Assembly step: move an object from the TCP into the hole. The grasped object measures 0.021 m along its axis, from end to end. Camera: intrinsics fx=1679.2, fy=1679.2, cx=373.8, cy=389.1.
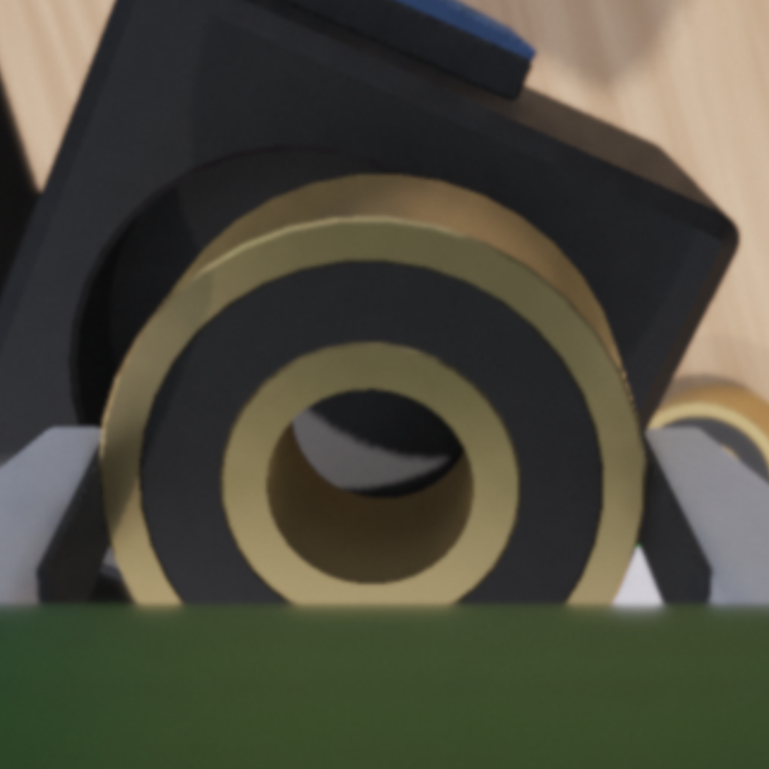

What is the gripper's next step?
Tilt the object's rear end 2° to the right, pivoting on its leading end. Shift the object 9 mm to the left and 2 mm away from the viewer. Then guide it straight in.
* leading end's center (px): (382, 413)
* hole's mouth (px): (299, 375)
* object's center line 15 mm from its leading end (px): (373, 466)
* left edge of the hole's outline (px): (76, 346)
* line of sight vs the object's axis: 18°
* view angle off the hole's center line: 16°
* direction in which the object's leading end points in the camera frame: [0.06, -0.28, 0.96]
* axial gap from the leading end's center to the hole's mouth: 15 mm
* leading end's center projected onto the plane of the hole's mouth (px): (384, 370)
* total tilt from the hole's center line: 2°
